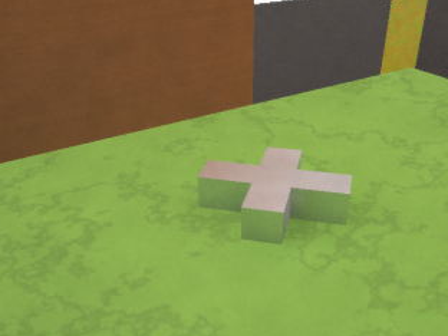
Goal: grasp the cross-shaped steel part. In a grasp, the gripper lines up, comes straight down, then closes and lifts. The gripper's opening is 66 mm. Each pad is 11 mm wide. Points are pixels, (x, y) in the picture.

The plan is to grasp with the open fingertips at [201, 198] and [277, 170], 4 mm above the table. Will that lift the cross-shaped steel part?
No.
